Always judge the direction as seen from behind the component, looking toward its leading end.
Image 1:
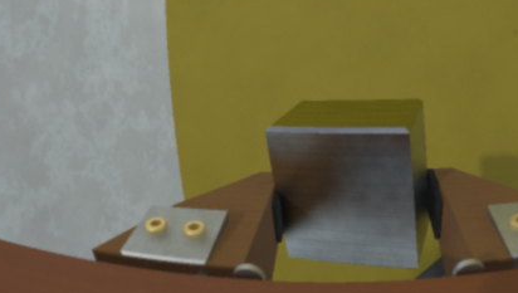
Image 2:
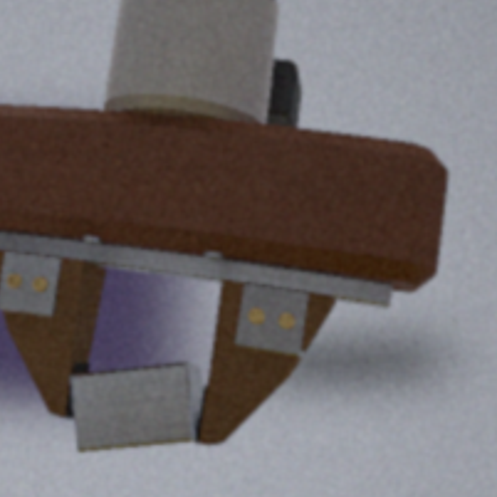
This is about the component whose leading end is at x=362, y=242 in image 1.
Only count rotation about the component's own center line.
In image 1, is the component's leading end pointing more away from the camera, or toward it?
away
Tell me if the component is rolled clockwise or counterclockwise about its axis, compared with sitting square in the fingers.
clockwise
